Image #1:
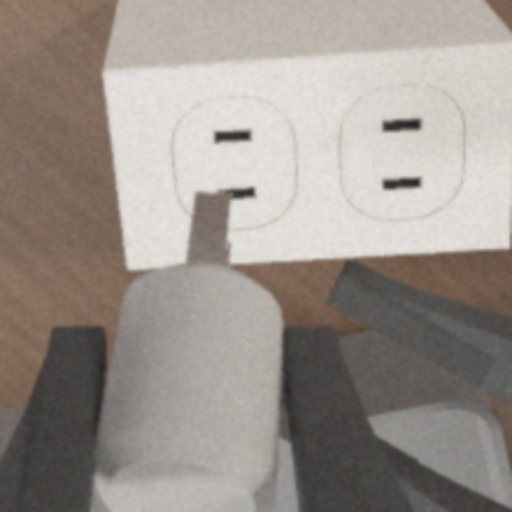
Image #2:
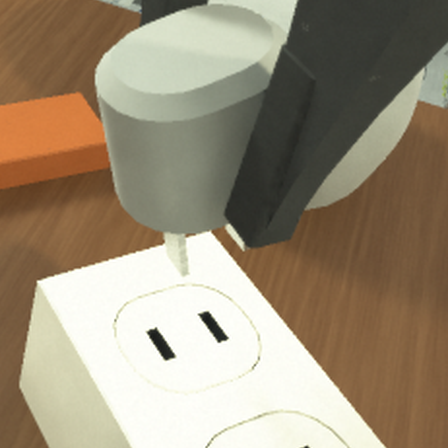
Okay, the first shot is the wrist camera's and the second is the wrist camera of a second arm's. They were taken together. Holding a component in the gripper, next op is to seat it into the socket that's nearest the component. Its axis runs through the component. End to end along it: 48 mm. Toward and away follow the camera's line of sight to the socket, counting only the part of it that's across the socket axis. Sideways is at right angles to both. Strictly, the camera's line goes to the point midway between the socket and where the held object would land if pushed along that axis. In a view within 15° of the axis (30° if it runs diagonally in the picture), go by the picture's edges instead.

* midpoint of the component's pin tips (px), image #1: (213, 217)

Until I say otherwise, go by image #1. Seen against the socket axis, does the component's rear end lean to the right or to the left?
left

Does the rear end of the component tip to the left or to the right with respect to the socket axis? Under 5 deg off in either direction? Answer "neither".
left
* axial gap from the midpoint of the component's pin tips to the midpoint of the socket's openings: 20.0 mm

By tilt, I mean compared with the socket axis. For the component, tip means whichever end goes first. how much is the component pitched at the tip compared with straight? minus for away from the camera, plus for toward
+16.7°

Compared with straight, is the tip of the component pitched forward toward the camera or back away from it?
The tip is pitched forward toward the camera.
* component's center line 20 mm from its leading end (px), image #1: (202, 320)
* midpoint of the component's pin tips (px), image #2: (208, 253)
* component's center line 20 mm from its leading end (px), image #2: (201, 178)
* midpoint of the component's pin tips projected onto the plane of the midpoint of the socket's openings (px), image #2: (183, 316)
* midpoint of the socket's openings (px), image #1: (234, 165)
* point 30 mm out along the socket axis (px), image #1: (242, 261)
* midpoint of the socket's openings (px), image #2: (187, 335)

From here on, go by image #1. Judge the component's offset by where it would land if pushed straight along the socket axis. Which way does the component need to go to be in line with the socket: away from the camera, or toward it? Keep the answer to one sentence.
It needs to go away from the camera.

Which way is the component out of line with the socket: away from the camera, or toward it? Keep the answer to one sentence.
It is out of line toward the camera.
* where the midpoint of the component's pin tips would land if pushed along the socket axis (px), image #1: (211, 158)

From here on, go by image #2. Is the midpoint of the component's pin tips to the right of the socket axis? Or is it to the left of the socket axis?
left

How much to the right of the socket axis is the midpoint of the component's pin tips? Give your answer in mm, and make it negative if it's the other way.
-2.2

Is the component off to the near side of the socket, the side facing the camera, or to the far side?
far
